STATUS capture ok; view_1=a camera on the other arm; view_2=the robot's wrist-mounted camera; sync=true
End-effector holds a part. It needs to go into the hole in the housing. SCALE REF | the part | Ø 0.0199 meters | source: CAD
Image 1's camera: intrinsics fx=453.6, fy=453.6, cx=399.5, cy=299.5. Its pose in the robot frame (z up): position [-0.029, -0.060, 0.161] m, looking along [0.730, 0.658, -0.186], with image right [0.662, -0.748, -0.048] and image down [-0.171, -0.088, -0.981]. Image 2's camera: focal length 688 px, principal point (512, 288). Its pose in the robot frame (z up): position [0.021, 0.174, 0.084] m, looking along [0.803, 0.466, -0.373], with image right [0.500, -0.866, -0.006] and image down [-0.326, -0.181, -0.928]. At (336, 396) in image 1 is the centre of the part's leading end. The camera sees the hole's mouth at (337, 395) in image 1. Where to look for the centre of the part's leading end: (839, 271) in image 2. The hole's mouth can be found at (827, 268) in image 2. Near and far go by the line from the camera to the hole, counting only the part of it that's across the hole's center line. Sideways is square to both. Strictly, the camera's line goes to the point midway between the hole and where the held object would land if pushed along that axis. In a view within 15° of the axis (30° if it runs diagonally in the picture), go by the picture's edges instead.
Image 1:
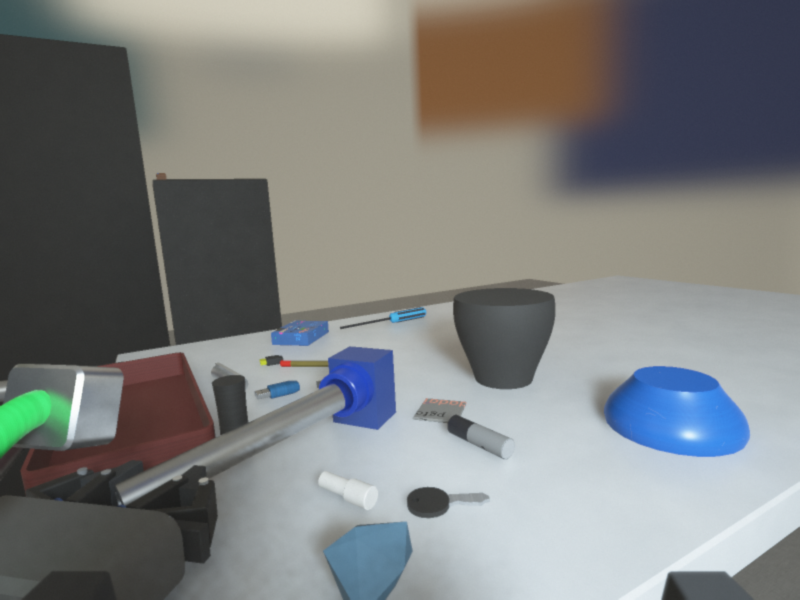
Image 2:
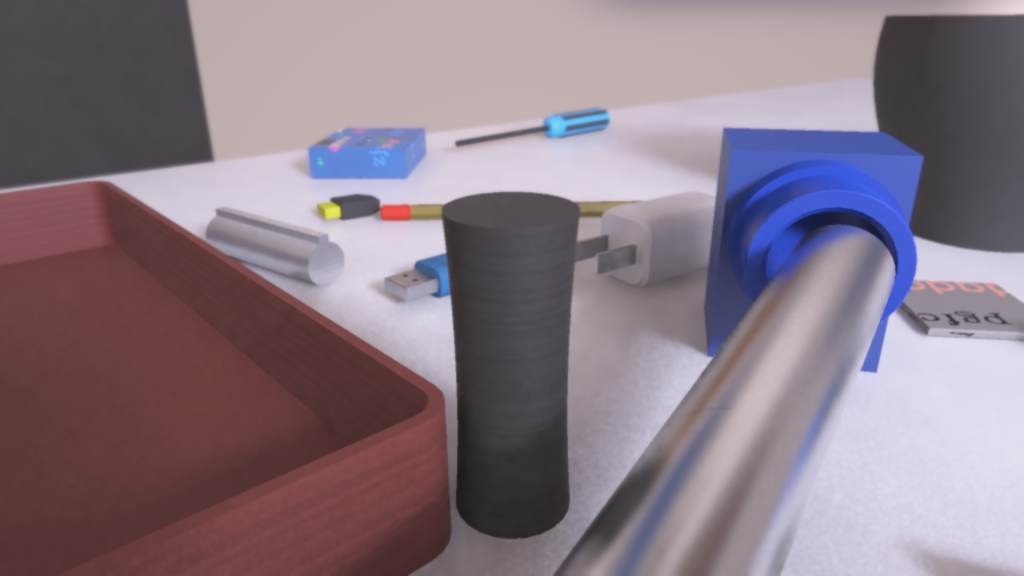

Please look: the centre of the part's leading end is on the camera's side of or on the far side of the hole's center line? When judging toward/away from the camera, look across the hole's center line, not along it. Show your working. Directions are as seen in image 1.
Image 1: tip at (336, 396), hole at (337, 395)
Image 2: tip at (839, 271), hole at (827, 268)
Let g be the gap along the axis, d the offset away from image 1's camera, and s the offset downward in image 1
s ≈ 0.0 mm
In image 1 it looks 1.1 mm out along the axis: 0.64 g + 0.77 d = 1.1
In image 2 it looks 1.7 mm across the axis (right is positive): -1.0 d + 0.03 s = 1.7
Solving: g = 3.8 mm, d = -1.7 mm
Answer: Camera's side

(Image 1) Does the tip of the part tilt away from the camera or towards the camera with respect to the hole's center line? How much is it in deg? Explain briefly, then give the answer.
If it were straight, the part would be seen about 40° from end-on
It's seen about 61° from end-on
Its tail end leans 61 - 40 = 21° away from the camera, so its tip points towards the camera
Answer: Towards, 21 degrees
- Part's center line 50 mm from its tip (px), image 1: (274, 427)
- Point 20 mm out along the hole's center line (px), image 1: (322, 406)
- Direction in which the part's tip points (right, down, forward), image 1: [0.71, -0.25, 0.66]
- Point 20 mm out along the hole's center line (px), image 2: (849, 306)
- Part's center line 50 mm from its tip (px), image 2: (769, 397)
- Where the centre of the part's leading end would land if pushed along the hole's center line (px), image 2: (835, 264)
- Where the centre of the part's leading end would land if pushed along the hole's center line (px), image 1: (339, 394)
